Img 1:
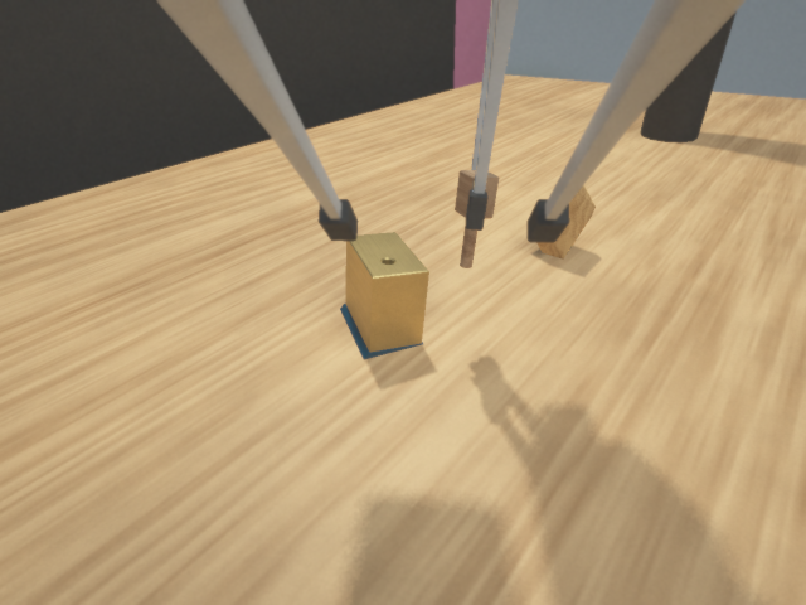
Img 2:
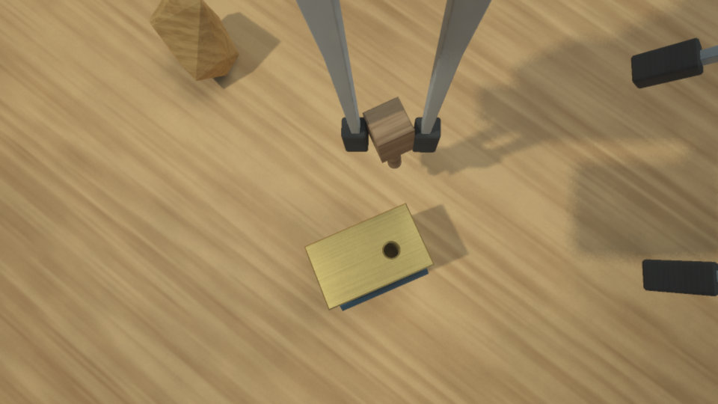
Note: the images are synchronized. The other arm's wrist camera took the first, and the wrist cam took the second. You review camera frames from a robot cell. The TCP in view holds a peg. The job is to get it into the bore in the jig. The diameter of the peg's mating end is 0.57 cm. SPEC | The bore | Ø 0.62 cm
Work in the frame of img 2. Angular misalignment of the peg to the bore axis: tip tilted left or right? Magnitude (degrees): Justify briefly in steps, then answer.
Tip at [394, 162]
30 mm back along its center line: [390, 135]
If it were straight, that would be at [396, 135]
The difference has a component of 5.7 px left
At about 2.97 px/mm, that's 5.7 / 2.97 = 1.9 mm
Its rear end leans asin(1.9 / 30) = 4° that way, so its tip points right
Final answer: 4° right
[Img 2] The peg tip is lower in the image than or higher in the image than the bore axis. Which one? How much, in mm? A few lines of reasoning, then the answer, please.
Tip at [394, 162], bore at [391, 250]
Gap along the axis ≈ 1.5 mm
Pushed straight in, it lands at [394, 163]
Its miss has a component of 86.6 px toward the top of the picture
Scale that way ≈ 2.4 px/mm
Offset = 86.6 / 2.4 = 36.1 mm
Final answer: 36.1 mm higher
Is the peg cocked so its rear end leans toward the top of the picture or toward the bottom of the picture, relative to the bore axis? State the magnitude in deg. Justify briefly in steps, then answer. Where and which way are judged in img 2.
Tip at [394, 162]
30 mm back along its center line: [390, 135]
If it were straight, that would be at [396, 135]
The difference has a component of 0.1 px toward the top of the picture
At about 2.79 px/mm, that's 0.1 / 2.79 = 0.0 mm
Its rear end leans asin(0.0 / 30) = 0° that way
Final answer: 0°
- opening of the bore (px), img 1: [388, 261]
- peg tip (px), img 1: [465, 266]
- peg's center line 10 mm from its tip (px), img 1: [468, 245]
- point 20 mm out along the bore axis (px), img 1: [390, 220]
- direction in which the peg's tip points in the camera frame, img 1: [-0.07, 0.88, 0.47]
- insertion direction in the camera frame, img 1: [-0.07, 0.85, 0.52]
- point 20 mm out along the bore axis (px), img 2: [391, 245]
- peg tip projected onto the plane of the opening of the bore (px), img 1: [465, 269]
